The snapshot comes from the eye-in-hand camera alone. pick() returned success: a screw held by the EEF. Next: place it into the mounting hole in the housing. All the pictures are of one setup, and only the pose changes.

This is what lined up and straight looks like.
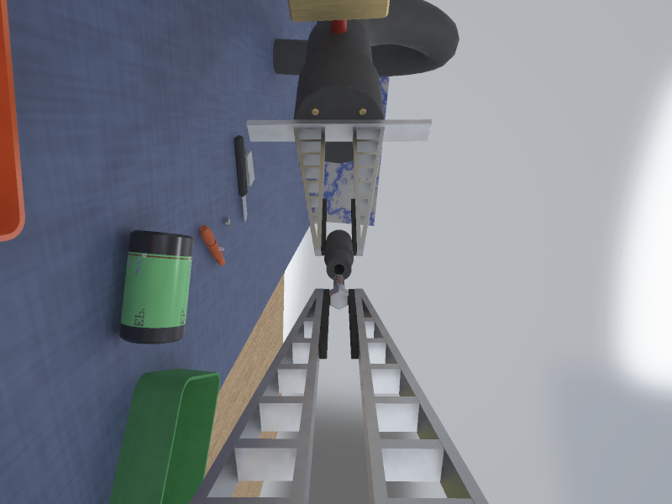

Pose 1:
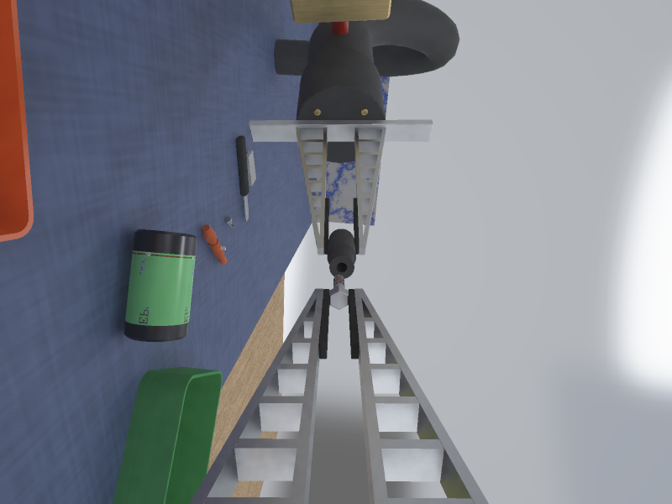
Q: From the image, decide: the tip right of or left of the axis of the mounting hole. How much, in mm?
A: 1 mm left

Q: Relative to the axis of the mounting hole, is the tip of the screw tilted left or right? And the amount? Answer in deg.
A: 0 degrees

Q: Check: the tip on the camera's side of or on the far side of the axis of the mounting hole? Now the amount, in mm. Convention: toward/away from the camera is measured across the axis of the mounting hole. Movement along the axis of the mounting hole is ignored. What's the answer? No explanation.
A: 0 mm

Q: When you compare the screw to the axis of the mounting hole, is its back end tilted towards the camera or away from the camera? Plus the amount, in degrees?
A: 0 degrees

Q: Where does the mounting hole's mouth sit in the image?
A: (341, 267)

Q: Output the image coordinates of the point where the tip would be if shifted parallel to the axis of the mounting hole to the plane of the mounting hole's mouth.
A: (338, 267)

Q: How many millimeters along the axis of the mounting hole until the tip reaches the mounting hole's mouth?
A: 15 mm

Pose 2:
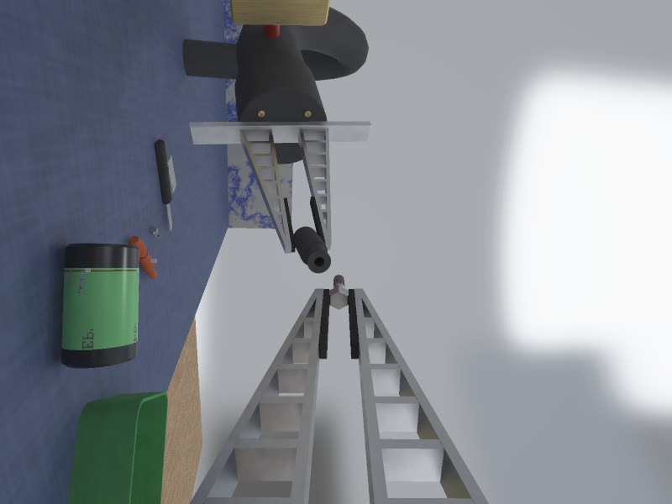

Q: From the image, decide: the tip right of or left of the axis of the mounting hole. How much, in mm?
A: 4 mm right

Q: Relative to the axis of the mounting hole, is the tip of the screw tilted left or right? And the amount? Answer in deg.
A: 15 degrees right

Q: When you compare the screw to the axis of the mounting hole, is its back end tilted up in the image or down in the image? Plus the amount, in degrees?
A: 1 degree down

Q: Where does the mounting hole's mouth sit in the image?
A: (319, 262)

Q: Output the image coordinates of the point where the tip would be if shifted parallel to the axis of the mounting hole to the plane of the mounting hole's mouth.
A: (327, 261)

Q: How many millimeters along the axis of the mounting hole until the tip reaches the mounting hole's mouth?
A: 24 mm

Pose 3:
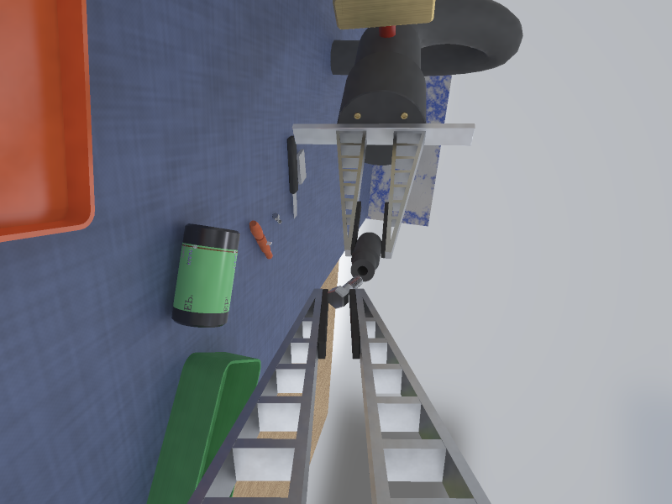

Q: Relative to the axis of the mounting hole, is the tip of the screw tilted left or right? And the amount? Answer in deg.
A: 20 degrees right

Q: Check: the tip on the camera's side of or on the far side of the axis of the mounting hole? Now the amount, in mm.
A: 4 mm to the camera's side

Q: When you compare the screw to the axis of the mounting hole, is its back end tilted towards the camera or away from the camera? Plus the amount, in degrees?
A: 6 degrees away

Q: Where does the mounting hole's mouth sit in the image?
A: (362, 270)

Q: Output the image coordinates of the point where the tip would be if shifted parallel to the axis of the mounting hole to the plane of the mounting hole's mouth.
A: (362, 262)

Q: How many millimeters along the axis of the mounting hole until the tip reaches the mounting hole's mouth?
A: 21 mm

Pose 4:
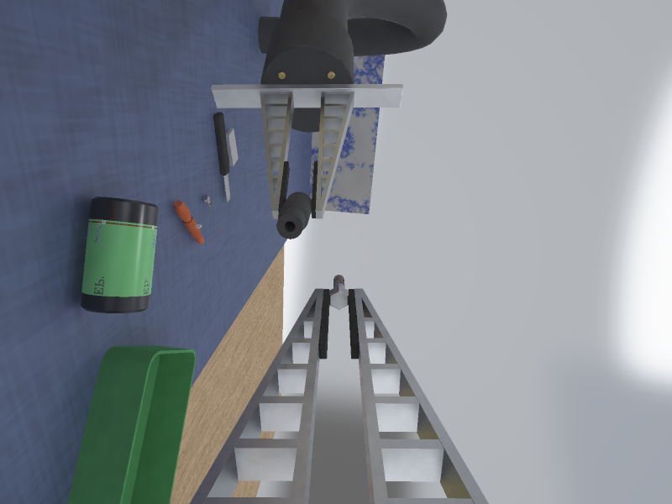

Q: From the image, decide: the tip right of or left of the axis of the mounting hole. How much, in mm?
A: 27 mm right

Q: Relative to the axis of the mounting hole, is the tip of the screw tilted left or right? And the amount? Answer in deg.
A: 0 degrees

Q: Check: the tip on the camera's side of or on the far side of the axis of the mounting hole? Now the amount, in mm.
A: 16 mm to the far side

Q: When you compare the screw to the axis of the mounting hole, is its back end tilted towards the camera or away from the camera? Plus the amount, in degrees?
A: 1 degree towards

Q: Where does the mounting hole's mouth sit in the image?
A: (289, 226)

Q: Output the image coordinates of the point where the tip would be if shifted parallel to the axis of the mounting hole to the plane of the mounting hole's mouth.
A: (339, 269)

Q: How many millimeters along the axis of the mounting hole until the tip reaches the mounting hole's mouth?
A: 12 mm

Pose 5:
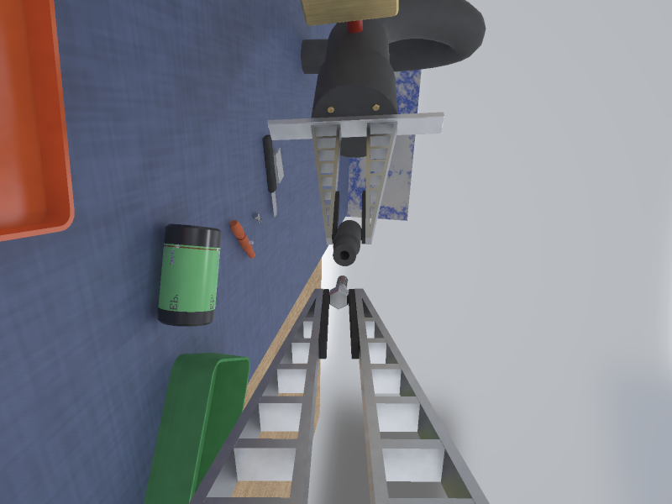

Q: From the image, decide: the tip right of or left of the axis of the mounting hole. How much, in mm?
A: 2 mm right

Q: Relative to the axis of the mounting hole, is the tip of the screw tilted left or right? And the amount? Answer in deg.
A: 0 degrees

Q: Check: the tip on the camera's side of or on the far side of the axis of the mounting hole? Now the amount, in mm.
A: 1 mm to the far side

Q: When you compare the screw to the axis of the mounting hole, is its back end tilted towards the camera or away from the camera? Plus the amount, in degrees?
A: 2 degrees towards

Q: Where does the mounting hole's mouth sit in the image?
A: (344, 255)

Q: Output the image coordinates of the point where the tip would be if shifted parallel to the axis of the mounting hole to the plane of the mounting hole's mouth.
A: (347, 257)

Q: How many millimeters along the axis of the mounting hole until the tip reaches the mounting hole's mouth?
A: 28 mm

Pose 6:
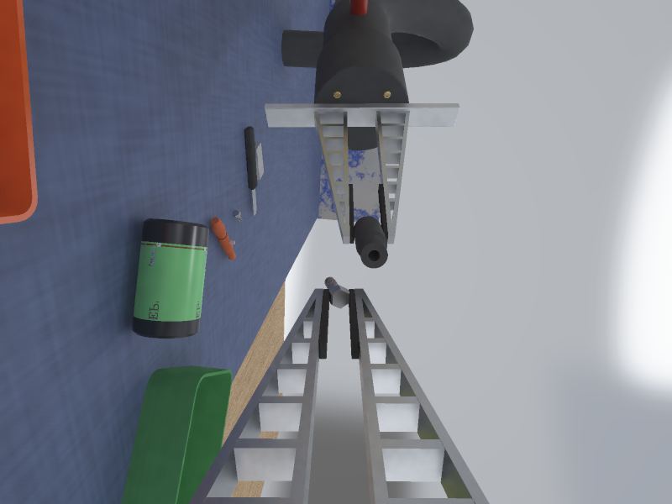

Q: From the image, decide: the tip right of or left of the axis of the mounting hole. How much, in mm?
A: 21 mm left

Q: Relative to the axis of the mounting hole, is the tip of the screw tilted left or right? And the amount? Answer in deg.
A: 14 degrees left

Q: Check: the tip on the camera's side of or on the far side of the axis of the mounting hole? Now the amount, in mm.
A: 10 mm to the far side

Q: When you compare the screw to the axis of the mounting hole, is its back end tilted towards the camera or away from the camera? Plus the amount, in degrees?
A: 3 degrees towards

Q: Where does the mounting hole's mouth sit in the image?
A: (374, 255)

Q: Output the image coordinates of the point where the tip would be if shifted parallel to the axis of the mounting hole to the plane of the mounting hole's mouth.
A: (329, 279)

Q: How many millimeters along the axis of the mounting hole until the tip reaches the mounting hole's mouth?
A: 3 mm

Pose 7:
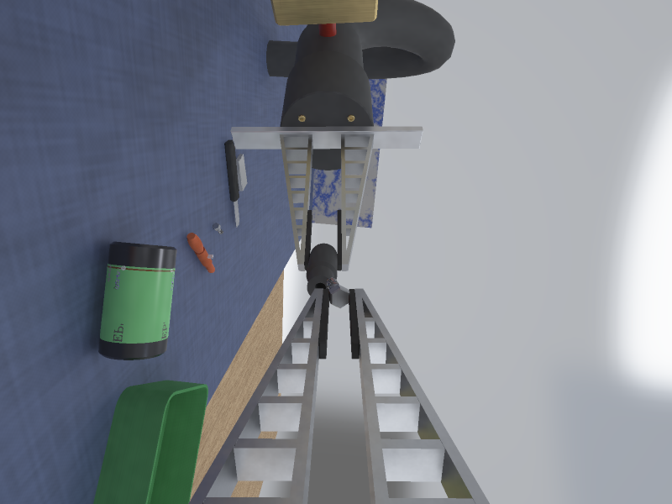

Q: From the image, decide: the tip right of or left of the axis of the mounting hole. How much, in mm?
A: 5 mm right

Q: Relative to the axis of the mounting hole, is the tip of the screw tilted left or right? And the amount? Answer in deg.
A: 10 degrees left

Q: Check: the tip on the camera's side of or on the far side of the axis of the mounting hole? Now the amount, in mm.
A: 3 mm to the camera's side

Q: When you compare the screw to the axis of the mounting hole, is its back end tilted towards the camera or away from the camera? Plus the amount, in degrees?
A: 7 degrees towards

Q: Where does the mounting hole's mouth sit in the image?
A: (320, 288)

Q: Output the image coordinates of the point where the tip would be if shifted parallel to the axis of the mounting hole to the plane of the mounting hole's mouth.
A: (331, 282)

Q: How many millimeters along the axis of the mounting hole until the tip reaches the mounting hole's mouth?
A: 1 mm
